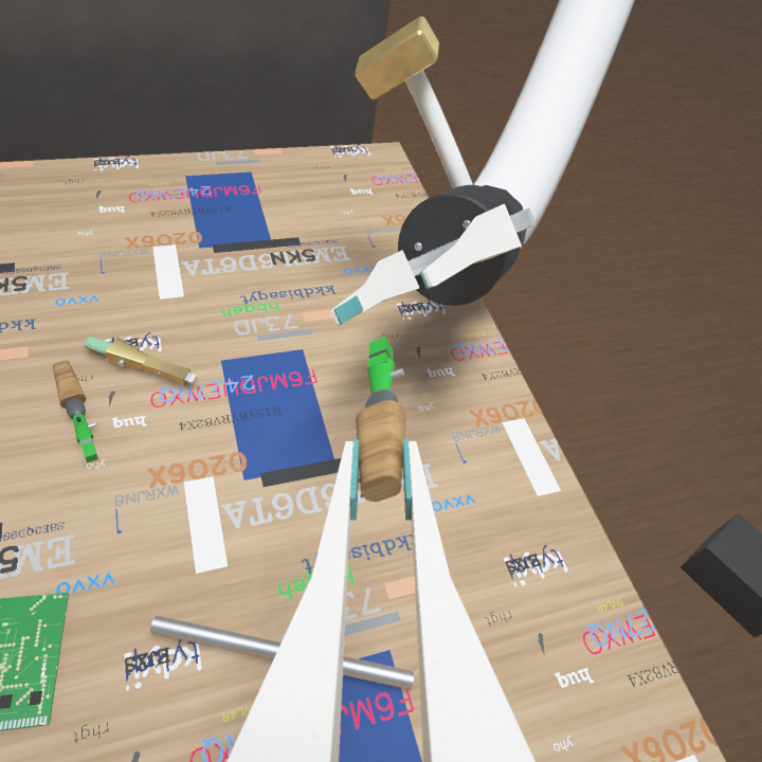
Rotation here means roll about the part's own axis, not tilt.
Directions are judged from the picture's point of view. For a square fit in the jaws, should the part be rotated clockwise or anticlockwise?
Clockwise
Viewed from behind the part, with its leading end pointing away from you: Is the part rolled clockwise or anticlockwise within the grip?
Anticlockwise
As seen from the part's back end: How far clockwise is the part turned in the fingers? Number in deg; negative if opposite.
-24
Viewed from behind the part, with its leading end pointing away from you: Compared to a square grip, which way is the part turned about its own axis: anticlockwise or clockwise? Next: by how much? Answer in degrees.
Anticlockwise, 24°
